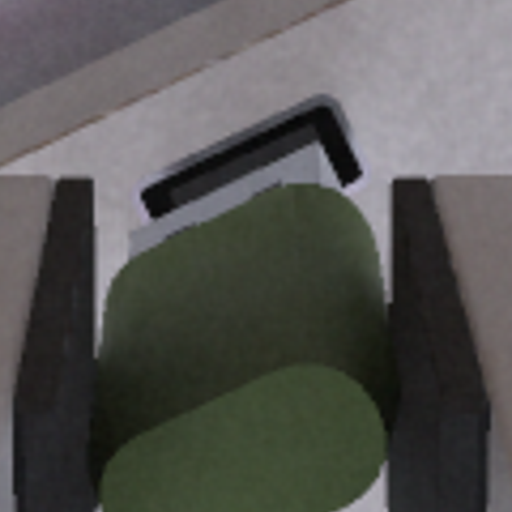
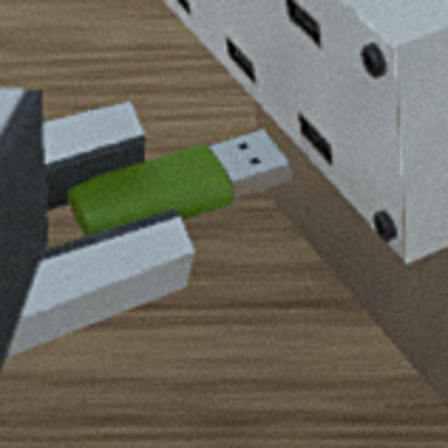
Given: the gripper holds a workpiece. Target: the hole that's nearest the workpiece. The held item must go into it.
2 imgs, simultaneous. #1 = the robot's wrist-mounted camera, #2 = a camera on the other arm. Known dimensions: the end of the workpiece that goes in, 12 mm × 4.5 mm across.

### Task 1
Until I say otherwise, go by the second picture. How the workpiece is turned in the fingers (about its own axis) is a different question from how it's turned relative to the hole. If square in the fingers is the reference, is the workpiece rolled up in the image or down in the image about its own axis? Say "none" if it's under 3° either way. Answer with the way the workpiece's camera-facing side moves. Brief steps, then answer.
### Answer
Across its tip, its midline runs from (276, 145) to (277, 163)
Square in the fingers, that would run from (278, 149) to (275, 160)
So it's rolled about 27° up in the image
So: up

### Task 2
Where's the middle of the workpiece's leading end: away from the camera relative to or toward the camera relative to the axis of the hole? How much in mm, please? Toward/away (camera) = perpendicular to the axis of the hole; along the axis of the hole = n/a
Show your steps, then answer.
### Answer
The second picture: tip at (277, 154), hole at (315, 138)
The first picture: tip at (241, 220), hole at (250, 184)
Let g be the gap along the axis, d the offset away from the second picture's camera, and s the offset downward in the second picture
s ≈ 0.0 mm
In the second picture it looks 7.9 mm out along the axis: 0.94 g + 0.34 d = 7.9
In the first picture it looks 2.1 mm out along the axis: 0.24 g - 0.96 d - 0.15 s = 2.1
Solving: g = 8.4 mm, d = -0.1 mm
So: 0.1 mm toward

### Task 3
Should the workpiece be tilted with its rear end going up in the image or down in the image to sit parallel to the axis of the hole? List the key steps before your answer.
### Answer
Tip at (277, 154)
30 mm back along its center line: (129, 201)
If it were straight, that would be at (133, 212)
The difference has a component of 11.3 px up in the image
At about 5.4 px/mm, that's 11.3 / 5.4 = 2.1 mm
Its rear end leans asin(2.1 / 30) = 4° that way, so its tip points down in the image
So: down

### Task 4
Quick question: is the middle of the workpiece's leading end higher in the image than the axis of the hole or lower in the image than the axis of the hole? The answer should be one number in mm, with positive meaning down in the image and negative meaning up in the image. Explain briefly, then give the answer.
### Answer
Tip at (277, 154), hole at (315, 138)
Gap along the axis ≈ 8.5 mm
Pushed straight in, it lands at (315, 139)
Its miss has a component of 0.2 px down in the image
Scale that way ≈ 5.17 px/mm
Offset = 0.2 / 5.17 = 0.0 mm
So: 0.0
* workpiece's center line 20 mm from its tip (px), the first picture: (241, 330)
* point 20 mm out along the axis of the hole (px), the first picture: (228, 273)
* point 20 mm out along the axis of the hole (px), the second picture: (222, 176)
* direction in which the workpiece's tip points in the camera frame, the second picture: [0.91, -0.28, 0.29]
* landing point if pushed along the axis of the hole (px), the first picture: (249, 184)

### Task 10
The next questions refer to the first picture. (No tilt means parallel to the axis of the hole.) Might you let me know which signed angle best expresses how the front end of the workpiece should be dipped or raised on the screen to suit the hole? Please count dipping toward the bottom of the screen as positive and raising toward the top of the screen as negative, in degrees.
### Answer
+2°

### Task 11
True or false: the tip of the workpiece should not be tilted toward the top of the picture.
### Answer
True
